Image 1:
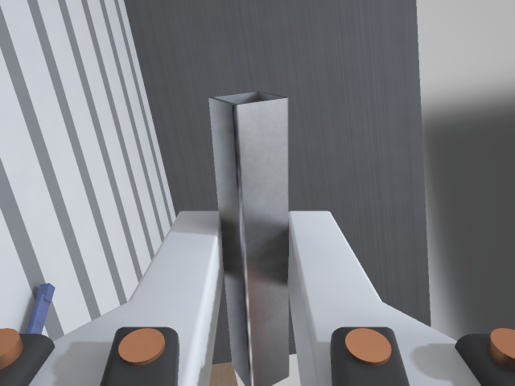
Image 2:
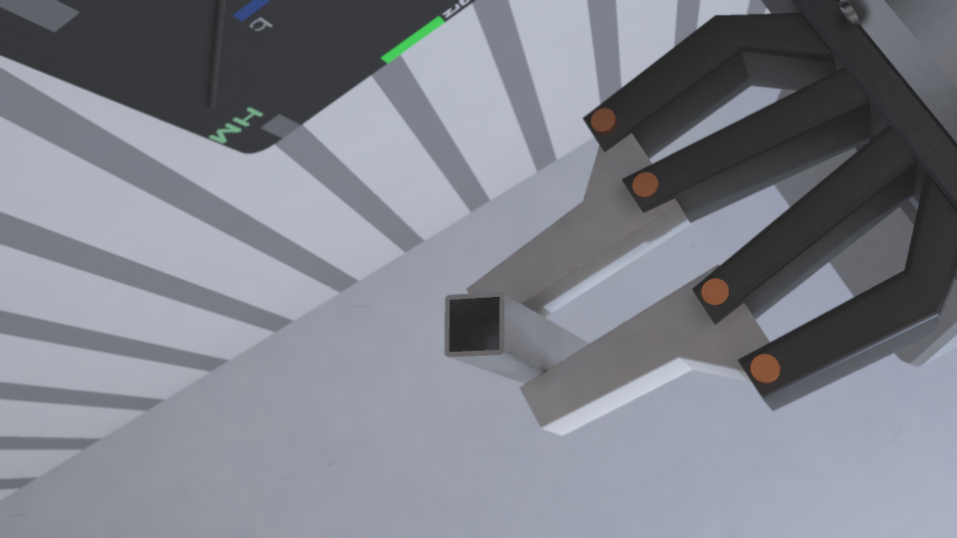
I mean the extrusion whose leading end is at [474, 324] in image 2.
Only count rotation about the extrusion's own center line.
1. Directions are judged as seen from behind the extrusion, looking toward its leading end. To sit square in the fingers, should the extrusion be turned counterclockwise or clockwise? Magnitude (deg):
Clockwise, 29.5°

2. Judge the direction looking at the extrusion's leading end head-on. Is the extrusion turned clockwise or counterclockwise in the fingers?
Clockwise
